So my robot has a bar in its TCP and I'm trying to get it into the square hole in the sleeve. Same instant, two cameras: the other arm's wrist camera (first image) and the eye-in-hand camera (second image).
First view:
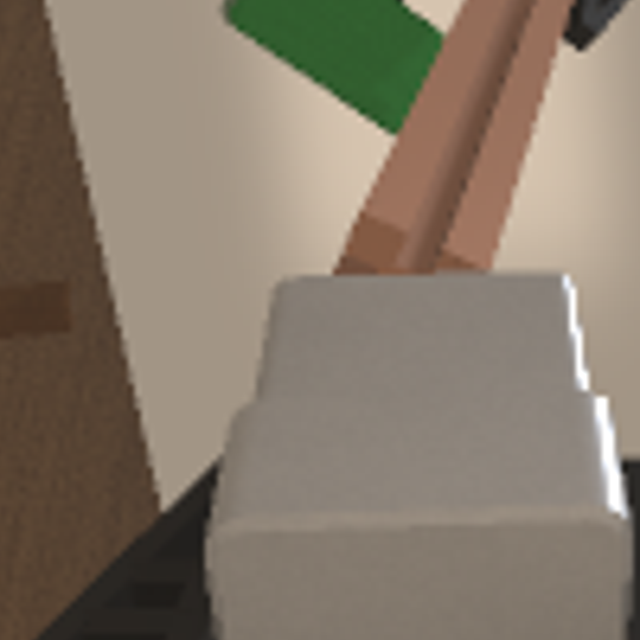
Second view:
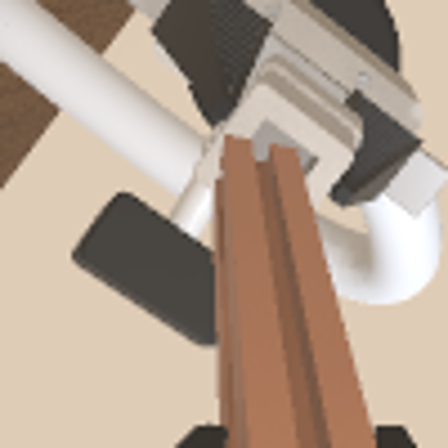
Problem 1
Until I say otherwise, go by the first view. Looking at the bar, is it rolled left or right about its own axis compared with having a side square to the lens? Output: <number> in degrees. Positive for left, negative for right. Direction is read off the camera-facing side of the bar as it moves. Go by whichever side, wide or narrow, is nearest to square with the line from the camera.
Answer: -4

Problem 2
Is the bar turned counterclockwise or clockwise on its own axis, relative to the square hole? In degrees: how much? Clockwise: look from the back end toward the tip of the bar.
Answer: counterclockwise, 25°

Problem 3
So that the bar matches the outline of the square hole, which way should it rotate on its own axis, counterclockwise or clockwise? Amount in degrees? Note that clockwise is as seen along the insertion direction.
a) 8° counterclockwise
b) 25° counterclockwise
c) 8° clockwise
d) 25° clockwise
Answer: d

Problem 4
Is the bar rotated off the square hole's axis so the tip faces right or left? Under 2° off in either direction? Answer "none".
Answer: left

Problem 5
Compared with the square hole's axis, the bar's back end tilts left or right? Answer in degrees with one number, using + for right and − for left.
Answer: 10

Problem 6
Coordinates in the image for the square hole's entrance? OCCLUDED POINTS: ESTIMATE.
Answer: (427, 396)

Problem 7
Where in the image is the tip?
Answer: (398, 295)

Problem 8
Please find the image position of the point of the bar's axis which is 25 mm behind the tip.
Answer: (439, 194)

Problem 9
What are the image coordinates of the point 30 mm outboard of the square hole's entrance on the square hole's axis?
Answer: (428, 245)

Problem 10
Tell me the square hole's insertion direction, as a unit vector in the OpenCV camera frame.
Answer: [0.08, 0.52, -0.85]

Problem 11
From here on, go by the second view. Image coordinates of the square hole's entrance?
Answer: (273, 164)

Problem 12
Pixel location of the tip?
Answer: (254, 175)

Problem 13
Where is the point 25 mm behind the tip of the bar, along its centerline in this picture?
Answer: (260, 219)

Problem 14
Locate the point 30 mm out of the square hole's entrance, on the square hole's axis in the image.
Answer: (259, 199)

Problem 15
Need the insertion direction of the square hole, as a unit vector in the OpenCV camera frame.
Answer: [-0.02, -0.36, 0.93]

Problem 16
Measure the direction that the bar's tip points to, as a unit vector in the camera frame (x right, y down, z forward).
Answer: [-0.17, -0.45, 0.88]

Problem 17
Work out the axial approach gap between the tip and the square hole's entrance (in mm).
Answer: 20.1 mm

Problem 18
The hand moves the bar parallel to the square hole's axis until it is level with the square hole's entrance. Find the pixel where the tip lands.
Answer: (263, 153)

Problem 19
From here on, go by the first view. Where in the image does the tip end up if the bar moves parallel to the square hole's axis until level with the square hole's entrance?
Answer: (395, 402)
